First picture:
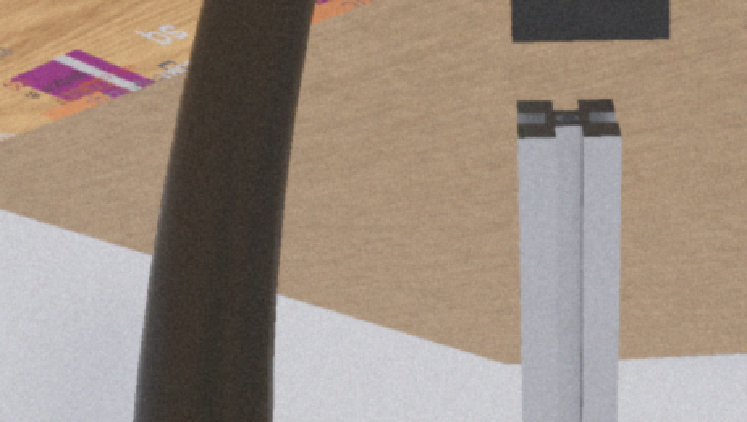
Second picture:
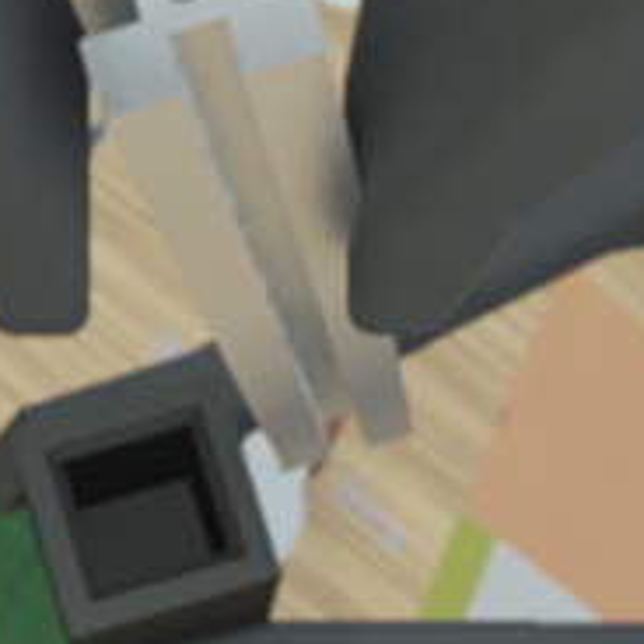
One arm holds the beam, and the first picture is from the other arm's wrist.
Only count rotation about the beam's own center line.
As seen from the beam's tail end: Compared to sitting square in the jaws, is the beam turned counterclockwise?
Yes
